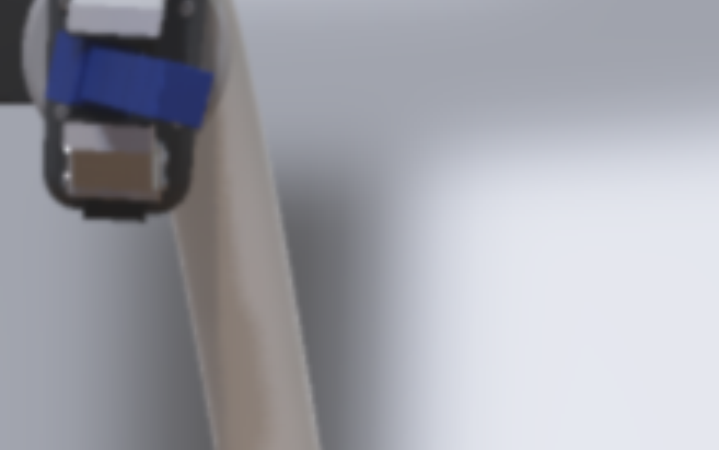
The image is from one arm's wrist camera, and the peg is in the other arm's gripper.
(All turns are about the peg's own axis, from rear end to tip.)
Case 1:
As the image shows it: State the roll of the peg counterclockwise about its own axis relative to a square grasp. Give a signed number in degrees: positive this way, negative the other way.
-11
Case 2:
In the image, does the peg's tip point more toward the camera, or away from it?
Toward
